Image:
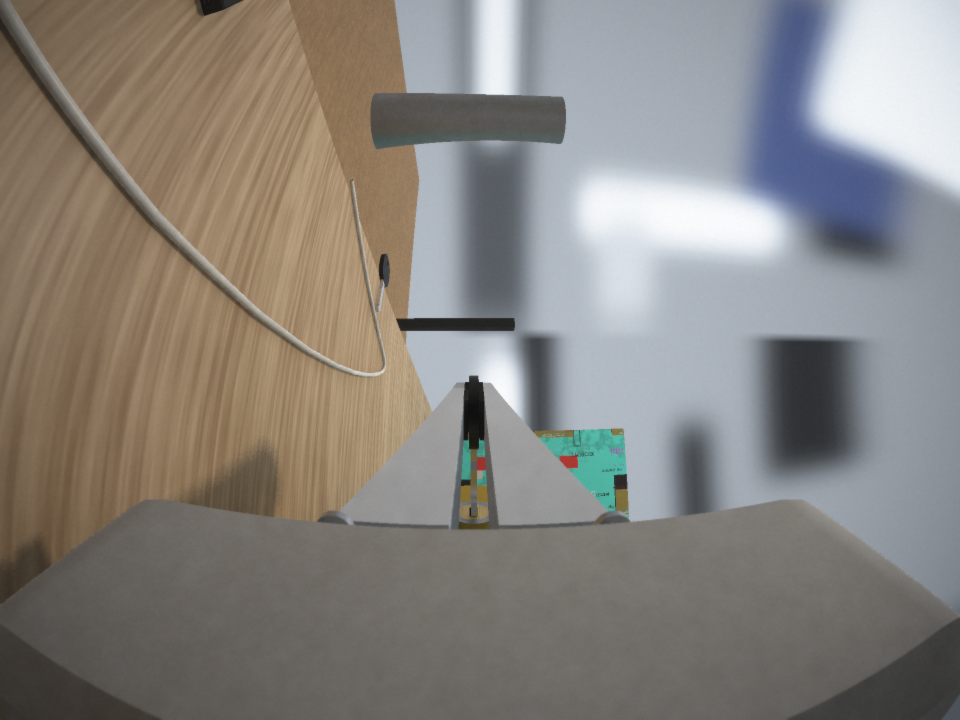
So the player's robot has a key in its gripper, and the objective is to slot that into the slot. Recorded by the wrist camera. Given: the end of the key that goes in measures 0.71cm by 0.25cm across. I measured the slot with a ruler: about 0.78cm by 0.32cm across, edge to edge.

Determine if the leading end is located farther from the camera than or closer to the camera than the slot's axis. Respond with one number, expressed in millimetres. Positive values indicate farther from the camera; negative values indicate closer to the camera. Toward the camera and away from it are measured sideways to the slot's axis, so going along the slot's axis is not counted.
-2.5
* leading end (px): (473, 514)
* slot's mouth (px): (473, 511)
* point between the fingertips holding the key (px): (473, 399)
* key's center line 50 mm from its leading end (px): (473, 395)
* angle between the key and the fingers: 90.0°
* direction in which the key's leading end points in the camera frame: [0.00, 0.99, 0.15]
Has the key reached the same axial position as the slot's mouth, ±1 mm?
yes
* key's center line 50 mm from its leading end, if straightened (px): (473, 395)
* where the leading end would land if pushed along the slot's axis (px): (473, 515)
